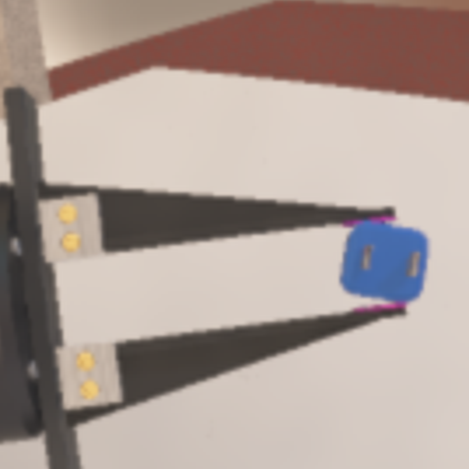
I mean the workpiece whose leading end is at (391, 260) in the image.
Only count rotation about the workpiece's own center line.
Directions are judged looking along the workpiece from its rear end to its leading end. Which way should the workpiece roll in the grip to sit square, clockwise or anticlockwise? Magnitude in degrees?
16° clockwise
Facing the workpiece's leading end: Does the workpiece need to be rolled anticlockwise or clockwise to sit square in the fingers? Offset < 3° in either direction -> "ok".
Anticlockwise
